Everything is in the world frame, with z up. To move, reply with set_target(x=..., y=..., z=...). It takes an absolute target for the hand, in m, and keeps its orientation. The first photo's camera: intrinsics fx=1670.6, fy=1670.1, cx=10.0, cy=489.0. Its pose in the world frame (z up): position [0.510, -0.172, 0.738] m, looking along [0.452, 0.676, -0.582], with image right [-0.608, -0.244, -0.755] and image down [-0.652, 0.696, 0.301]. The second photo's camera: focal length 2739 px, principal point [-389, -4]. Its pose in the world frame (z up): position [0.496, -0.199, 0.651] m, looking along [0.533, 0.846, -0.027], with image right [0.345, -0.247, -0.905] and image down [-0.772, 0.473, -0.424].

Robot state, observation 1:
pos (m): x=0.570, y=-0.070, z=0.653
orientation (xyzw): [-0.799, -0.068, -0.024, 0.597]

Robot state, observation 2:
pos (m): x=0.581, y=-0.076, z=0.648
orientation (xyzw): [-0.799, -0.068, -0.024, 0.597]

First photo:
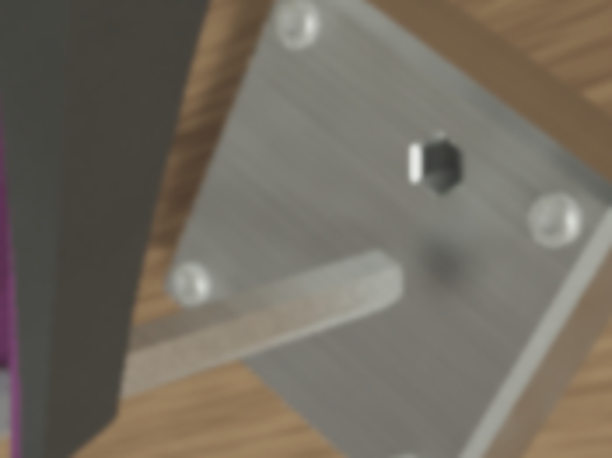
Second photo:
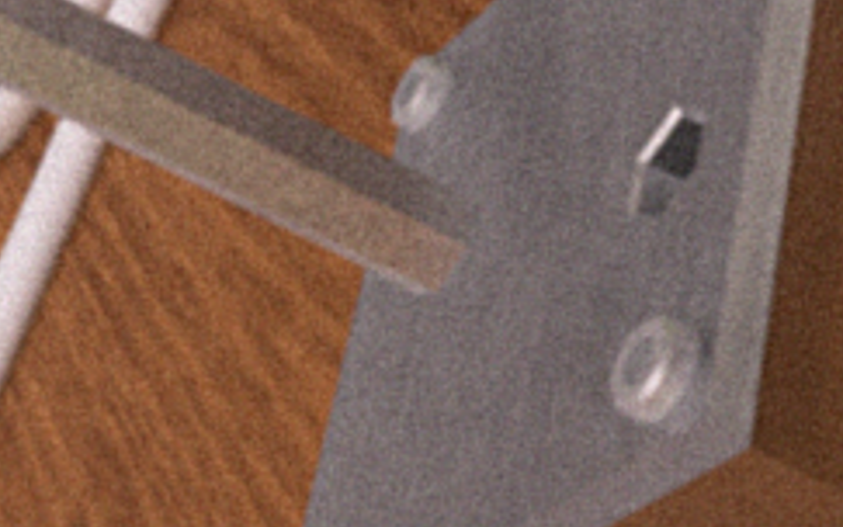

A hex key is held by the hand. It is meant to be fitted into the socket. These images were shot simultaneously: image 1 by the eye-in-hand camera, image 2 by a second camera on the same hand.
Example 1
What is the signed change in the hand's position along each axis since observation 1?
x=0.011, y=-0.006, z=-0.005

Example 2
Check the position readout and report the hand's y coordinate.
-0.076 m

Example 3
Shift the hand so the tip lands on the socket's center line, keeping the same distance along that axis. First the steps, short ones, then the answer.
Now at x=0.581, y=-0.076, z=0.648
Move by x=0.003, y=-0.011, z=0.000
x: 0.581 + 0.003 = 0.584
y: -0.076 - 0.011 = -0.087
z: 0.648 + 0.000 = 0.648
Answer: set_target(x=0.584, y=-0.087, z=0.648)

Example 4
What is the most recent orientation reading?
[-0.799, -0.068, -0.024, 0.597]
